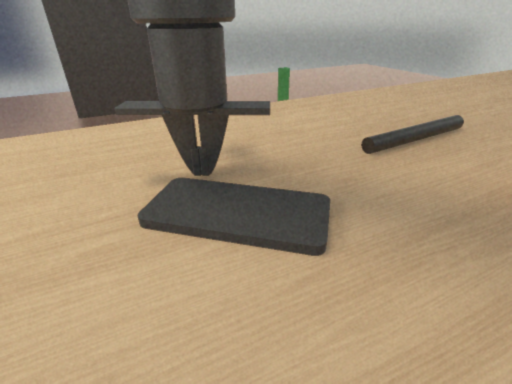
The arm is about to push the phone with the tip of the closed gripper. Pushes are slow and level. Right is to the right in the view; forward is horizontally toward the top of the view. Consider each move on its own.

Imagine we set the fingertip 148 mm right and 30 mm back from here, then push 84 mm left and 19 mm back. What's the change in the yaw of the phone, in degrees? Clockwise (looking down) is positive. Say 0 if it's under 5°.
12

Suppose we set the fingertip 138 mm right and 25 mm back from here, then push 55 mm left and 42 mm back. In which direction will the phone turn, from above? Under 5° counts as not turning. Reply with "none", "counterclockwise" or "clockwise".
clockwise
